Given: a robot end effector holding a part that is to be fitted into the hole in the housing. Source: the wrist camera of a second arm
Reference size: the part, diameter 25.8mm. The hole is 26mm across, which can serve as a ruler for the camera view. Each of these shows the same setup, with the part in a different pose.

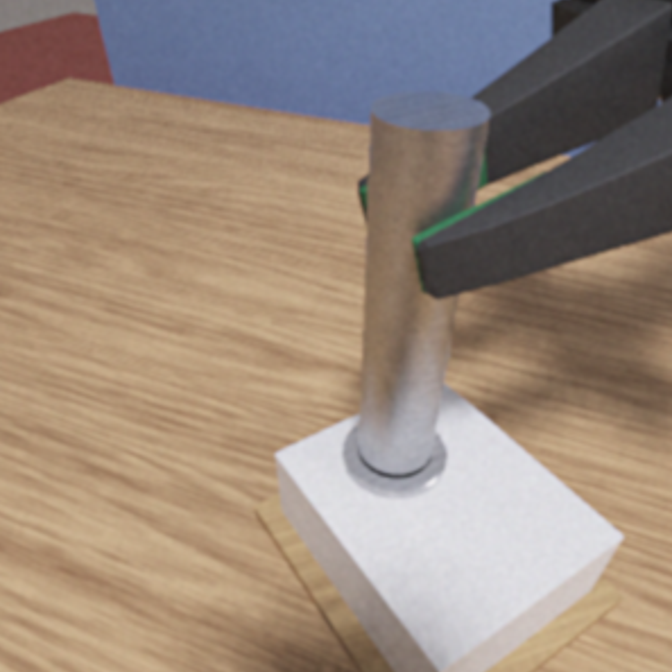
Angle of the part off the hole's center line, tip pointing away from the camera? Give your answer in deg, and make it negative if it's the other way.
0

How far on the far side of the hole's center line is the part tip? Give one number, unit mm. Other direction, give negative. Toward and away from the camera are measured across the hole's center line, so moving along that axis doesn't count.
0

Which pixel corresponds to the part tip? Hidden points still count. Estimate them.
[395, 445]

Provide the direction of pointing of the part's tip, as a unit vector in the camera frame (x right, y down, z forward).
[-0.01, 0.72, 0.70]

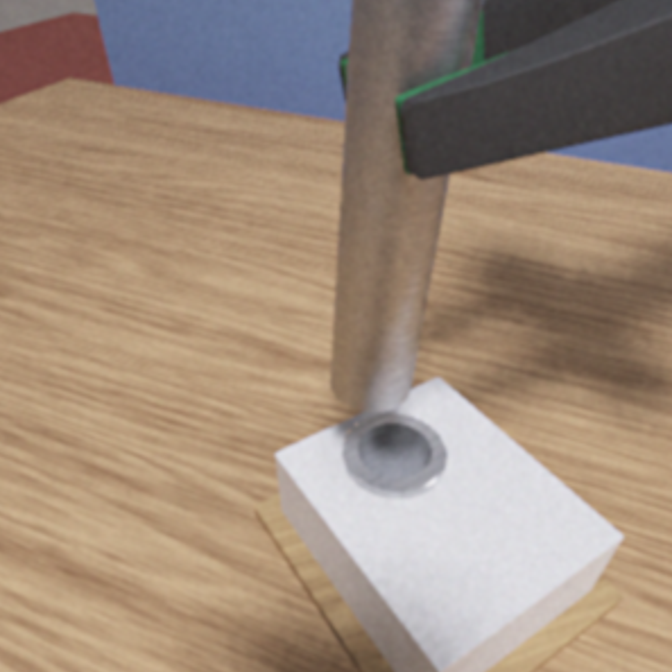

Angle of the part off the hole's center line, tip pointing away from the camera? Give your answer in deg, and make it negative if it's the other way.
-2

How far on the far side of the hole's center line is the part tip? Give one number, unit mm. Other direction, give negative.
0

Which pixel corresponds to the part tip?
[370, 384]

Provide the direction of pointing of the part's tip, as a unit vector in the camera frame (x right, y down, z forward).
[-0.07, 0.73, 0.68]

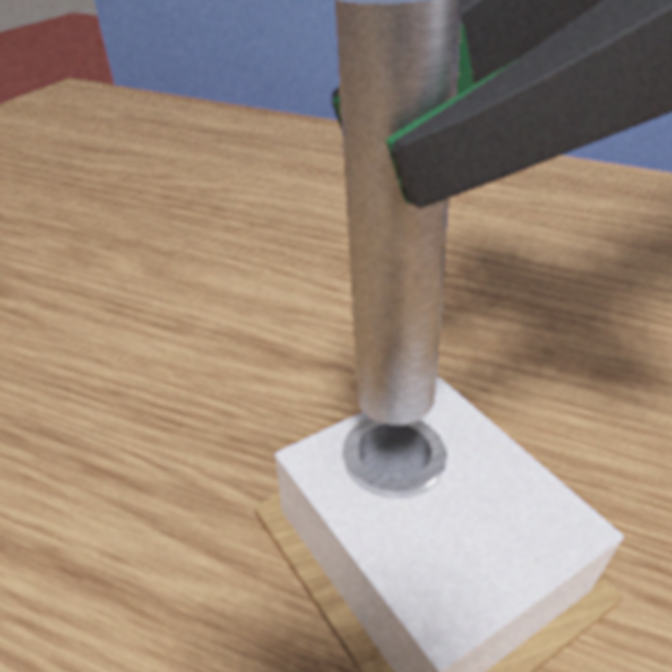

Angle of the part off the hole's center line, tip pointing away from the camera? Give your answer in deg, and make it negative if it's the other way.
-1

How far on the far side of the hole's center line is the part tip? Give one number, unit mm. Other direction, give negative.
3

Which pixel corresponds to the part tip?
[396, 396]

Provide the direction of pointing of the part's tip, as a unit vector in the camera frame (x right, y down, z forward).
[0.05, 0.74, 0.67]

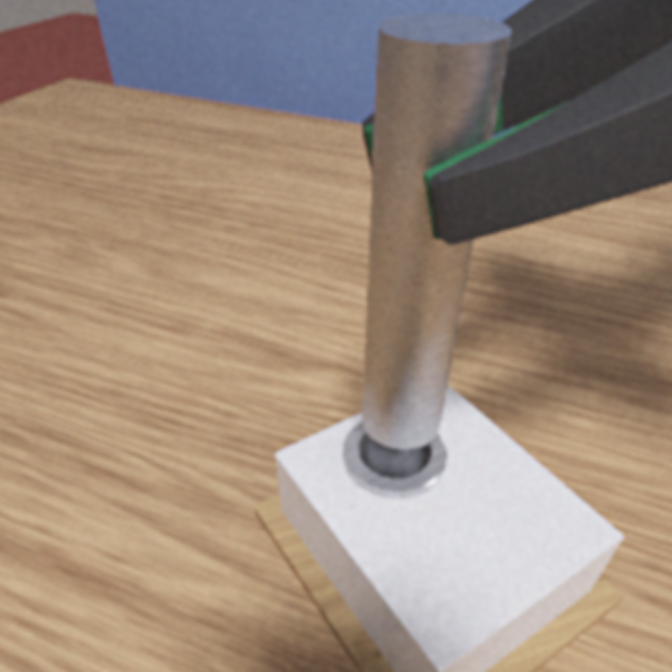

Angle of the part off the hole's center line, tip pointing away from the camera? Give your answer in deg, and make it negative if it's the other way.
0

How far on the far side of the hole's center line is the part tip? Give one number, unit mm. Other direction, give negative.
-3

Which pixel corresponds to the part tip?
[401, 419]

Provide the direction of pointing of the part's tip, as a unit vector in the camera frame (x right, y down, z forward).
[-0.01, 0.72, 0.70]

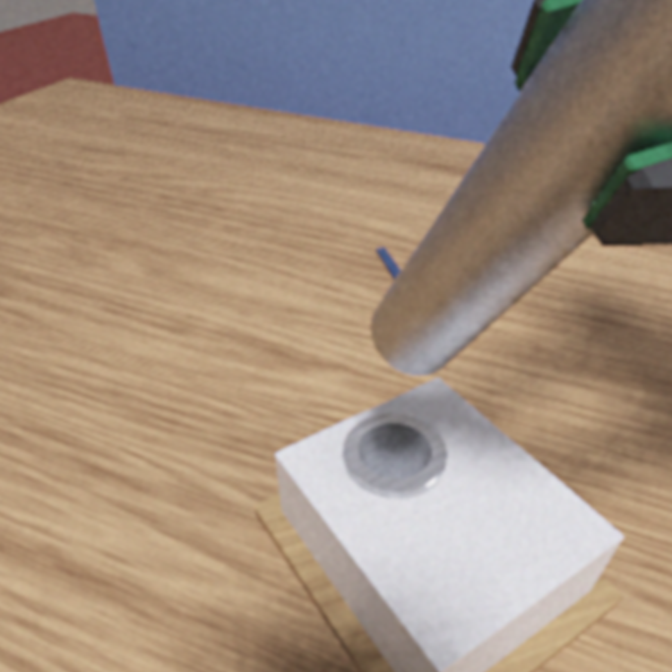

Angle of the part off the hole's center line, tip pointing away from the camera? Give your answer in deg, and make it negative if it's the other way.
24

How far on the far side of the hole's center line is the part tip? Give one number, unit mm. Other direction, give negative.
-3

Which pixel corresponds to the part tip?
[413, 333]

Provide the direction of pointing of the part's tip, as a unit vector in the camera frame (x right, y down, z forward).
[-0.27, 0.32, 0.91]

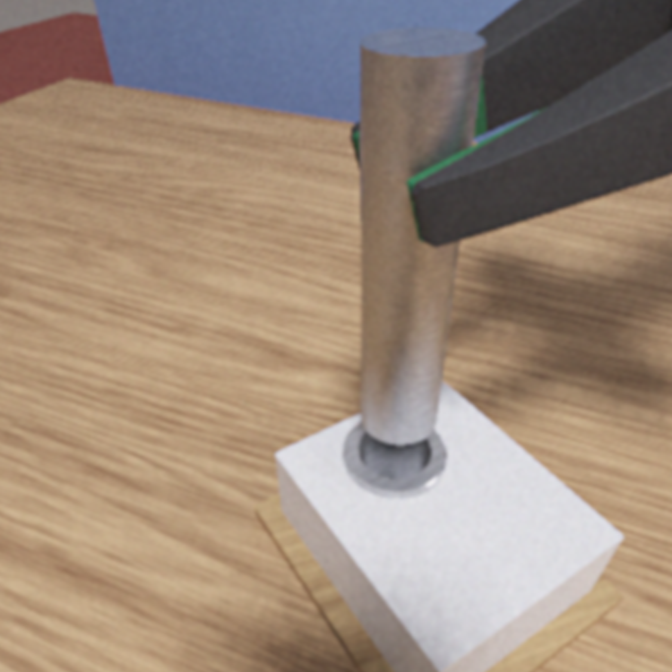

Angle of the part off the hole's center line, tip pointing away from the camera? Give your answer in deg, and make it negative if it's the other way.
0

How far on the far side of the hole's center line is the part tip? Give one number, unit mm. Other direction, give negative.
2

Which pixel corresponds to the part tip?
[399, 415]

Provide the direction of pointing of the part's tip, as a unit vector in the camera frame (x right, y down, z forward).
[0.02, 0.72, 0.69]

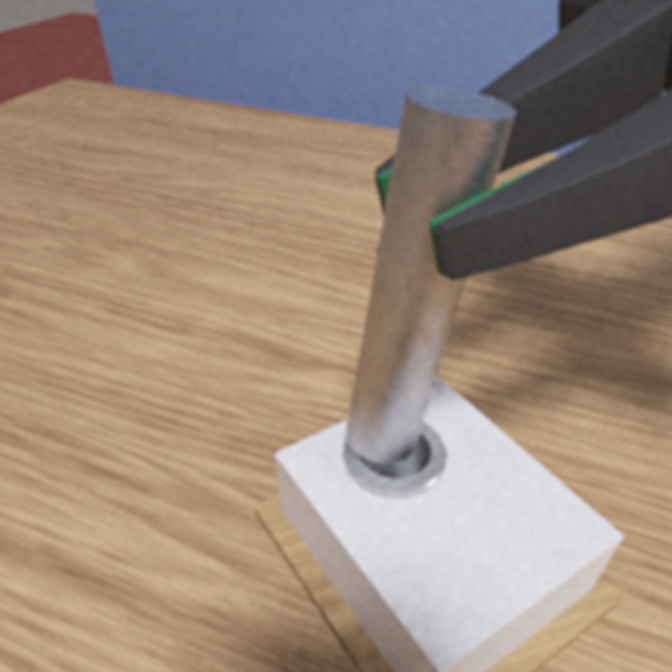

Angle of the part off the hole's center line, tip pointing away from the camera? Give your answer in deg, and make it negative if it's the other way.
-4

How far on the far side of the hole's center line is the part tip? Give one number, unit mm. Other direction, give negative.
4

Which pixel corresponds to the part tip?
[381, 436]

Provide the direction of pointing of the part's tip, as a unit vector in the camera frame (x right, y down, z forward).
[-0.13, 0.75, 0.65]

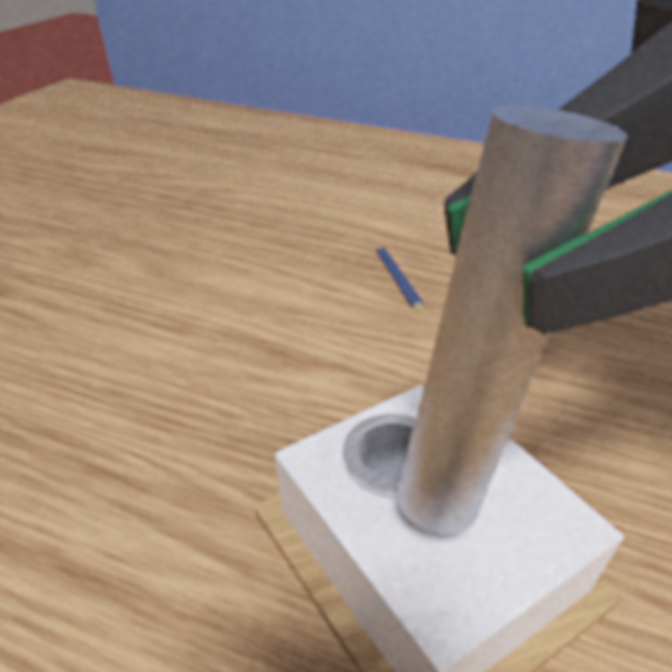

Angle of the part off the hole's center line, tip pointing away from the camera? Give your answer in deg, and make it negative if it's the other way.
-7

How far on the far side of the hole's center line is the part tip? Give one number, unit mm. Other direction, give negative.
-24

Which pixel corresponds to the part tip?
[438, 500]

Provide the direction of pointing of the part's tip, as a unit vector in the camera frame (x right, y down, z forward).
[-0.12, 0.78, 0.62]
